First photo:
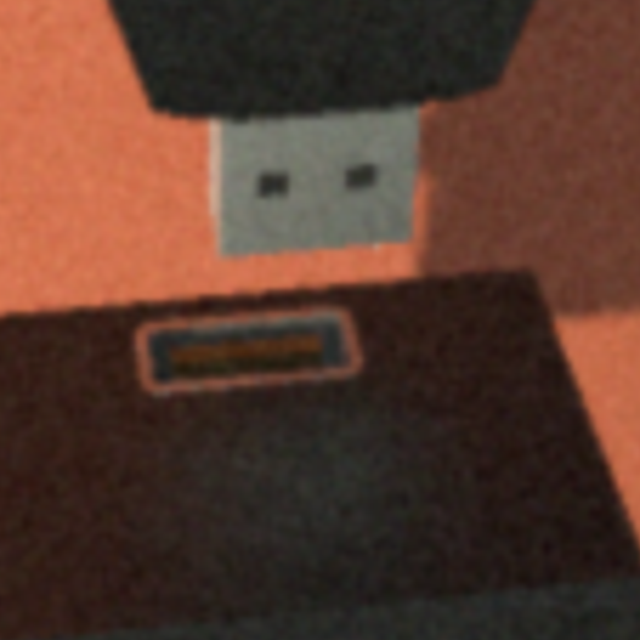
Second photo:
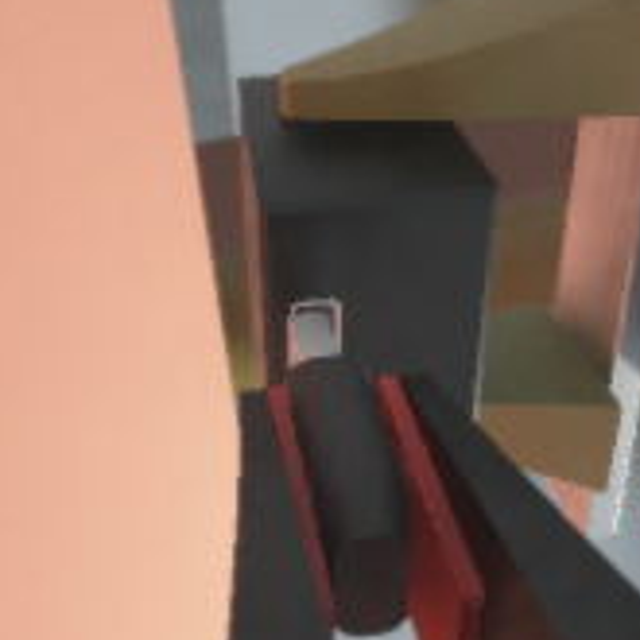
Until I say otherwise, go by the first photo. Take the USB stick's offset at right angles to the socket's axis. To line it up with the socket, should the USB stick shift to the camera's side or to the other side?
the camera's side

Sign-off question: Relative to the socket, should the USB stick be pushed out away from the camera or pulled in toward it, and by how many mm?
In toward the camera, 2.5 mm

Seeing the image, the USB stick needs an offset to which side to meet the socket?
The left

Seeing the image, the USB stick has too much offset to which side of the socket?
The right
